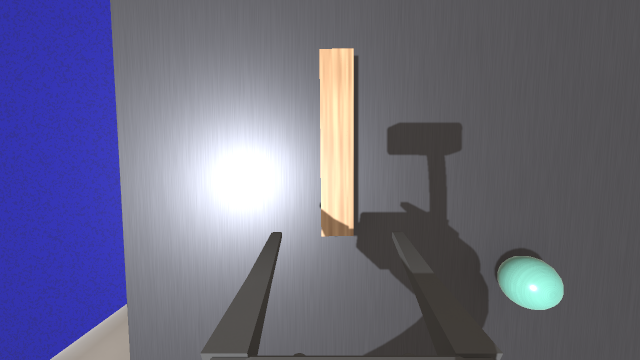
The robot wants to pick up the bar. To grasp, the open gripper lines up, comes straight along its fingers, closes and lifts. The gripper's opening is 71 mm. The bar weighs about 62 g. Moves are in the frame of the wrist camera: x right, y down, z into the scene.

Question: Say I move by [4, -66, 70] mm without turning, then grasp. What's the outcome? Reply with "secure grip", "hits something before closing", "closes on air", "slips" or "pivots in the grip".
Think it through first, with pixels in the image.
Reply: Open fingertips: [297, 147] and [373, 146]
Their height above the table: 13 mm
Way in: clear.
The fingers overlap it by 9 mm from their tips.
Width at the pads: 29 mm
Once gripped, the pads press on it head-on.
Weight: about 62 g
Center of mass: [336, 145]
The pads can hold that.
Answer: secure grip
